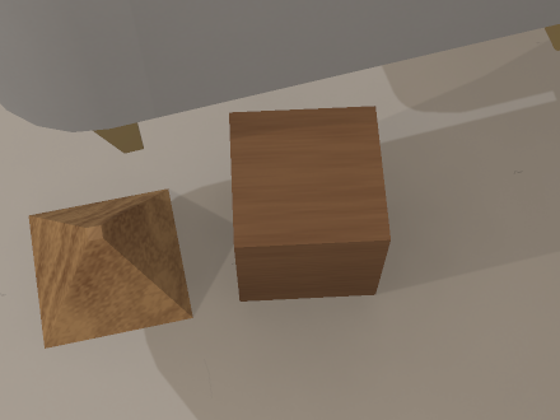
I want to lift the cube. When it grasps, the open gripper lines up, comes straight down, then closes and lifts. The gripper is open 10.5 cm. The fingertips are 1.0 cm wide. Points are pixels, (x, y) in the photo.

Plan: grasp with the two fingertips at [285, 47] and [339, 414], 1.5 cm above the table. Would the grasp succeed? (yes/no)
yes
